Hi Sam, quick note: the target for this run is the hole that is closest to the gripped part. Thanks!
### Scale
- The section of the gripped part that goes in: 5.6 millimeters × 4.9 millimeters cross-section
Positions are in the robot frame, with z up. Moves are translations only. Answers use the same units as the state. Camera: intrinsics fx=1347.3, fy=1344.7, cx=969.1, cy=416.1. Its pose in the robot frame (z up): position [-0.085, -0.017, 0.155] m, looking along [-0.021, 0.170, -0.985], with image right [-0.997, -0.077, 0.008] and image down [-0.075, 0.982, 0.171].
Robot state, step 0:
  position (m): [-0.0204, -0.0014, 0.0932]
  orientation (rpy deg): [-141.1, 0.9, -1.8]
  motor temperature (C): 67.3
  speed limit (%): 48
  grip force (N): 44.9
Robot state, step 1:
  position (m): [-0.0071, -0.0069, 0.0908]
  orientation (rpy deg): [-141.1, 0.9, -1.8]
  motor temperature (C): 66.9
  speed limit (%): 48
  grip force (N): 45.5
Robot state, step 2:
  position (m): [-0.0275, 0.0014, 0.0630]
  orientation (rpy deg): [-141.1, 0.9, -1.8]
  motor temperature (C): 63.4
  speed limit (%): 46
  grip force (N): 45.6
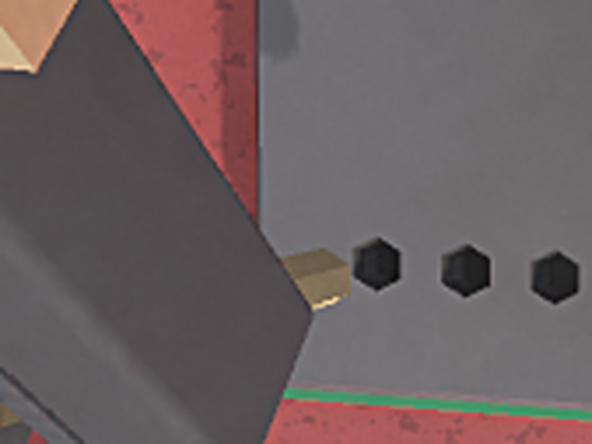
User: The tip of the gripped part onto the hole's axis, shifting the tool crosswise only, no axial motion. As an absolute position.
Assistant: [-0.0268, 0.0010, 0.0630]
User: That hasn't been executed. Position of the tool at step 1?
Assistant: [-0.0071, -0.0069, 0.0908]
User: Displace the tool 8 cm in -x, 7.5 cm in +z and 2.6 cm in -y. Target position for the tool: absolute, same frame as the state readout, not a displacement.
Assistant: [-0.1075, -0.0246, 0.1380]
